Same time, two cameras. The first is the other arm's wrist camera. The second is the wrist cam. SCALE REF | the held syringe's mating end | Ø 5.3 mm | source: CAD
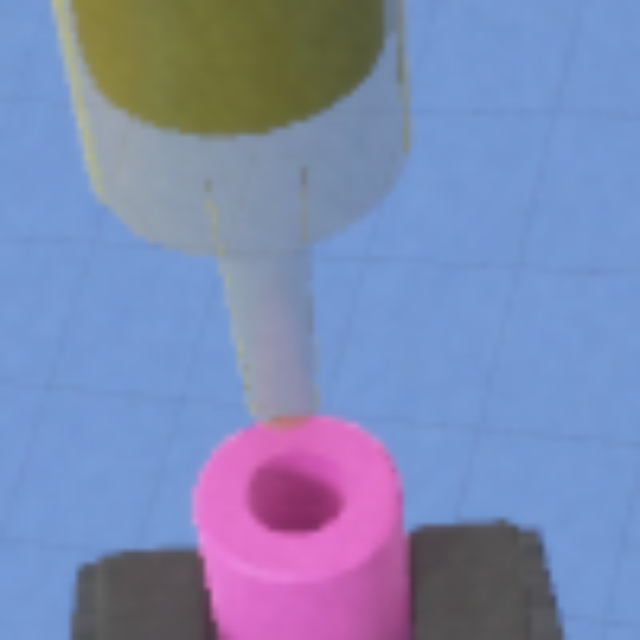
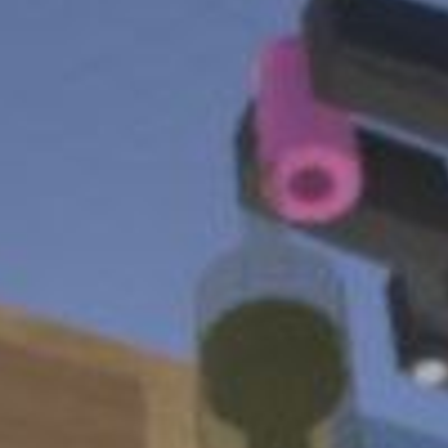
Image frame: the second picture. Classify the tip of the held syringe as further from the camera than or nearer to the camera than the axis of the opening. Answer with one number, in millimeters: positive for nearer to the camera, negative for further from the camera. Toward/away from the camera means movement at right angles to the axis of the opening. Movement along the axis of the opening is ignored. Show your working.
The second picture: tip at [261, 171], opening at [311, 185]
The first picture: tip at [283, 402], opening at [297, 492]
Let g be the gap along the axis, d the offset away from the second picture's camera, and s the offset to the right in the second picture
s ≈ -5.9 mm
In the second picture it looks -2.2 mm out along the axis: 0.64 g + 0.77 d + 0.02 s = -2.2
In the first picture it looks 5.3 mm out along the axis: 0.6 g - 0.36 d - 0.72 s = 5.3
Solving: g = 0.1 mm, d = -2.8 mm
So: 2.8
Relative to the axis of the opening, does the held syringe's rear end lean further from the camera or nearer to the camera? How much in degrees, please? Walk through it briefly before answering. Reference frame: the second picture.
Tip at [261, 171]
30 mm back along its center line: [272, 351]
If it were straight, that would be at [272, 351]
The difference has a component of 0.4 px nearer to the camera
At about 6.52 px/mm, that's 0.4 / 6.52 = 0.1 mm
Its rear end leans asin(0.1 / 30) = 0° that way
So: 0°
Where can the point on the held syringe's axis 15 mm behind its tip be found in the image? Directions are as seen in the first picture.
[260, 228]
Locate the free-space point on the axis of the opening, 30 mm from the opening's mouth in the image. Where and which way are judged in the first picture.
[245, 113]
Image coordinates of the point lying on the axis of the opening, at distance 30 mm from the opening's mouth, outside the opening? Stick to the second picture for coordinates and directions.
[328, 364]
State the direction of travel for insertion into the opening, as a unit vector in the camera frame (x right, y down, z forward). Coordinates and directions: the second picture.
[-0.06, -0.76, 0.65]
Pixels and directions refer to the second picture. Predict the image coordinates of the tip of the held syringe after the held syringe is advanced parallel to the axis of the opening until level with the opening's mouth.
[261, 170]
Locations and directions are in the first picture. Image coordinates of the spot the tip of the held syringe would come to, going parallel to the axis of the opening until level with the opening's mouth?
[284, 404]
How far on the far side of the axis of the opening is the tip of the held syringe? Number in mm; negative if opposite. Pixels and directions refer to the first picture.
6.5
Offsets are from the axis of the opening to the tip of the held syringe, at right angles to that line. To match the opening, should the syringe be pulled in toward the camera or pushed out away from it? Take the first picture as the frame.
Pulled in
